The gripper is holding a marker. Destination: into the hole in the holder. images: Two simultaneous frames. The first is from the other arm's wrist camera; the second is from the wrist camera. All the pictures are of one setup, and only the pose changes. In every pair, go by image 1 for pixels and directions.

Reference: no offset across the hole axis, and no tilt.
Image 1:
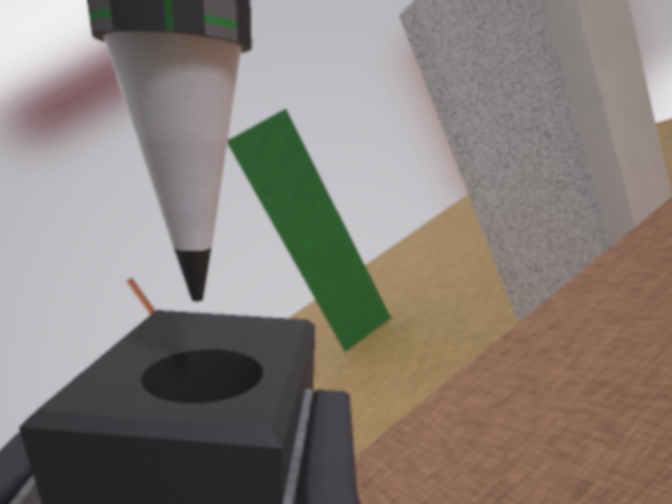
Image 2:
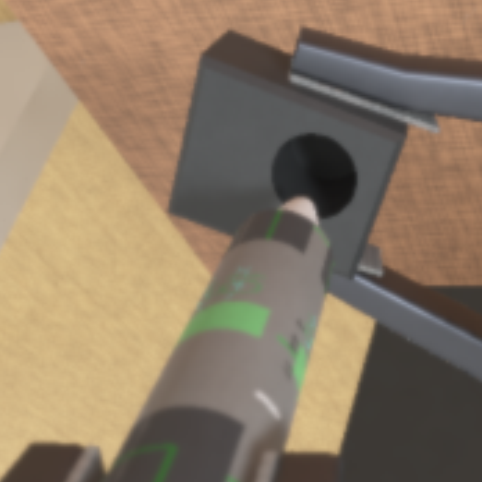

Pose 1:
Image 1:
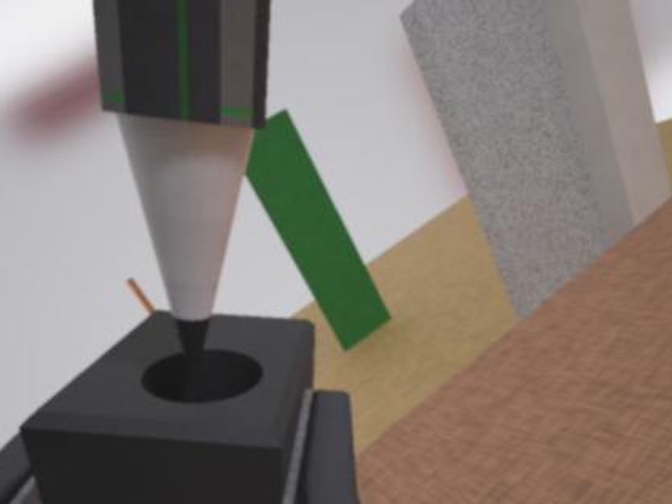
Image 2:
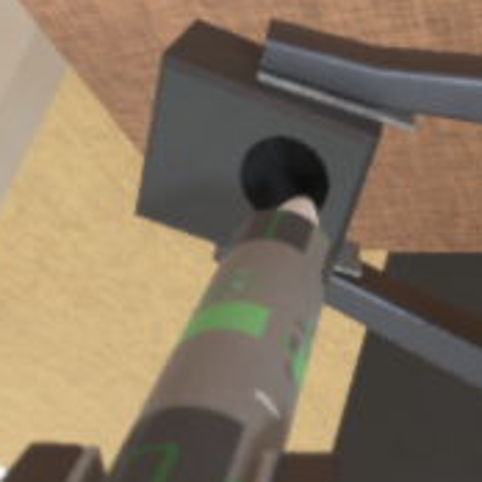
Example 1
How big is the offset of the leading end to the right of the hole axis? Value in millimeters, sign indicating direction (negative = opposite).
-1.4
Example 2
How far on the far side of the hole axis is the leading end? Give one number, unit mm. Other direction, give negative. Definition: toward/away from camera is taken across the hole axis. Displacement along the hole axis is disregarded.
-4.9
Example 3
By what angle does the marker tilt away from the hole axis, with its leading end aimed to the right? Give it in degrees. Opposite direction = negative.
-4
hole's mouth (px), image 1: (203, 373)
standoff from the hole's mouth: 4.1 mm
